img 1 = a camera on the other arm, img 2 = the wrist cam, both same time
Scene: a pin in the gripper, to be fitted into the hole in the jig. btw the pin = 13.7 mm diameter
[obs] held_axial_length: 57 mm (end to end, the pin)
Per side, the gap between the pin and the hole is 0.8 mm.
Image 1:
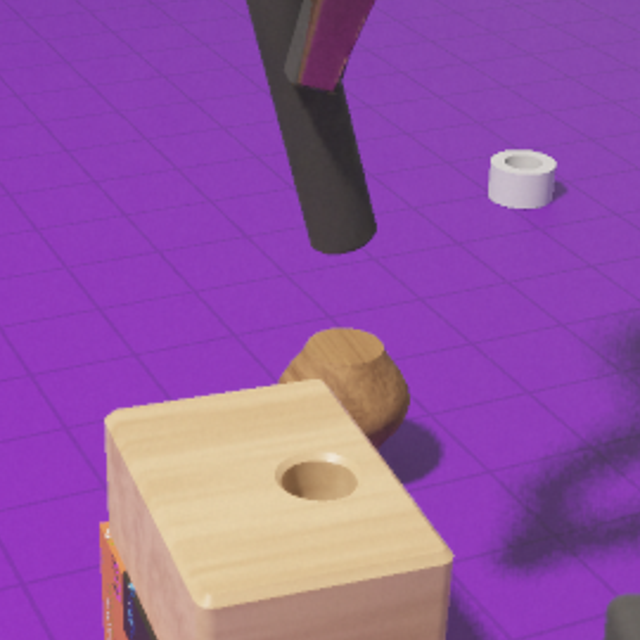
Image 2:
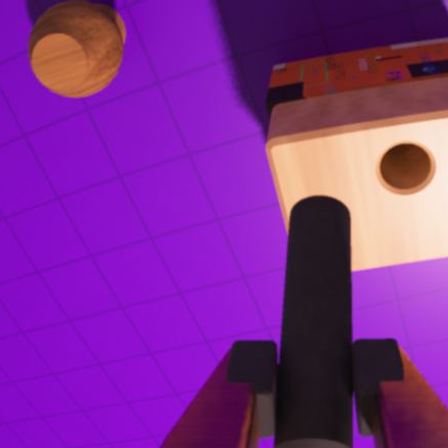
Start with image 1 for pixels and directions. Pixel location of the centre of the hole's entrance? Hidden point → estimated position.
(319,475)
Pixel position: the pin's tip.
(345,240)
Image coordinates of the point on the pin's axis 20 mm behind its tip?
(321,149)
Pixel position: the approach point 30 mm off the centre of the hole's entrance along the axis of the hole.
(325,342)
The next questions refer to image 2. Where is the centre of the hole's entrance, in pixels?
(406,168)
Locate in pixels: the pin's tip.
(320,213)
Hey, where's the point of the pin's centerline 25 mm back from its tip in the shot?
(317,304)
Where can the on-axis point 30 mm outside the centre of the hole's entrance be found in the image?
(421,223)
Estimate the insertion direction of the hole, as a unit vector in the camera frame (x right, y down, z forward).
[0.00, -0.62, 0.79]
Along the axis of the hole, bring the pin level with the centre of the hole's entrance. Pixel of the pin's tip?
(319,142)
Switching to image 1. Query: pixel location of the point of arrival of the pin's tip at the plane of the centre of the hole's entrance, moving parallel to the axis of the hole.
(337,410)
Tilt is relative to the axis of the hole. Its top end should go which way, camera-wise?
Away from the camera.
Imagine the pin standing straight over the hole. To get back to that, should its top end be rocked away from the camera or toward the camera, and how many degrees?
Away from the camera, 2 degrees.
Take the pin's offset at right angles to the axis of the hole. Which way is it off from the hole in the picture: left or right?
Right
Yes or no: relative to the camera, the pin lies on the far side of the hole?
Yes
